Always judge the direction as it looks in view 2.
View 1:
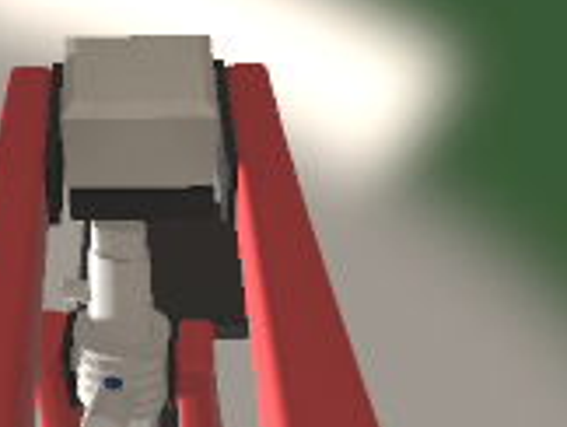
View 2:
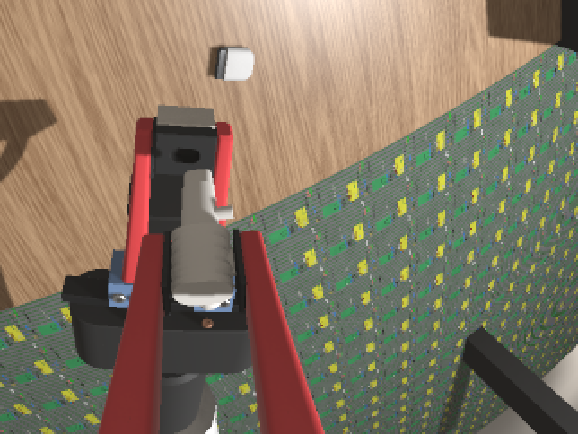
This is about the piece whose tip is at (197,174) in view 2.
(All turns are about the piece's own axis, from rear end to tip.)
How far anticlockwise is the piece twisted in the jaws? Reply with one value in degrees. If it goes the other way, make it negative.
7
